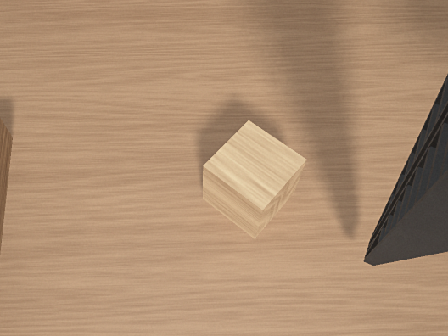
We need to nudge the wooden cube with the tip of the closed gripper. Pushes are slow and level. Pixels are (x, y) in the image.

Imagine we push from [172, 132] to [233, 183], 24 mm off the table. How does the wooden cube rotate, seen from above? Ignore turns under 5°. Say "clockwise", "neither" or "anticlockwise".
anticlockwise
